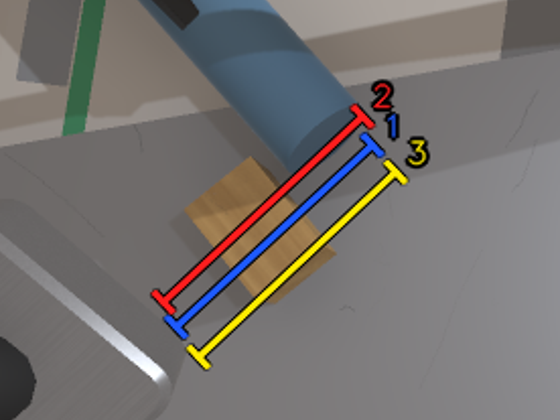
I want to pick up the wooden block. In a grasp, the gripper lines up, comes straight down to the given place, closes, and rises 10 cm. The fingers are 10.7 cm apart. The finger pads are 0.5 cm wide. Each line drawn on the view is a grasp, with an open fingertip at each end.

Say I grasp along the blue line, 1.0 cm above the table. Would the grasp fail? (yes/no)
no
